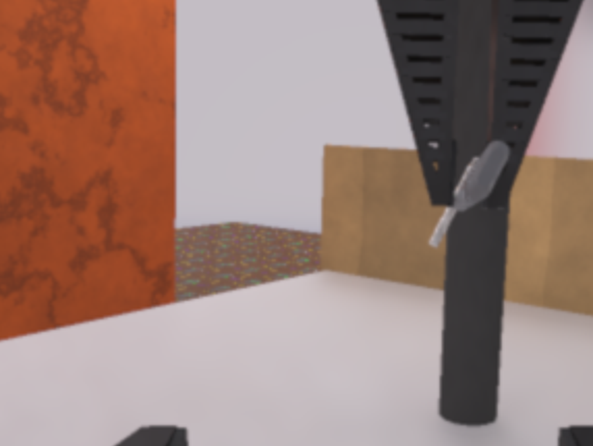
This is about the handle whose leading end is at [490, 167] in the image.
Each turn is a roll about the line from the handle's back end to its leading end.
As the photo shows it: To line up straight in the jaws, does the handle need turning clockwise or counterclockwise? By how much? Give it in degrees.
counterclockwise, 24.8°
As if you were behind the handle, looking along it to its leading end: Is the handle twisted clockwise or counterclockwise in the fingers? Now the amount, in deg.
counterclockwise, 24.8°
